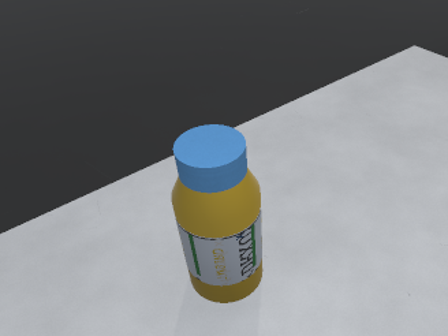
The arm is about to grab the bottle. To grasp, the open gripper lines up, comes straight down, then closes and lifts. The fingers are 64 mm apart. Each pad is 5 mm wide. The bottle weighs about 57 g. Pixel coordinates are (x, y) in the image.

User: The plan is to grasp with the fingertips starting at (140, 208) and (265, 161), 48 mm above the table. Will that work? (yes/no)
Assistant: no
